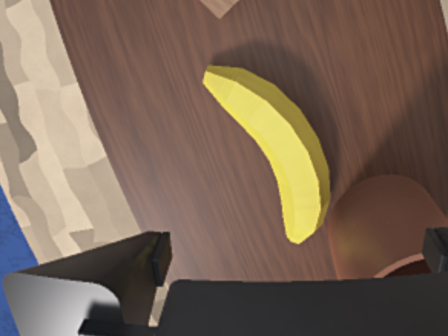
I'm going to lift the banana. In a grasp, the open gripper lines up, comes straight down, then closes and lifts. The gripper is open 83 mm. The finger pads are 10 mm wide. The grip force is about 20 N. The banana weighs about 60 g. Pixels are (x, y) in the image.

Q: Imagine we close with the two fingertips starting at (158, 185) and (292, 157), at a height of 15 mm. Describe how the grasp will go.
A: A finger hits the banana on the way in.
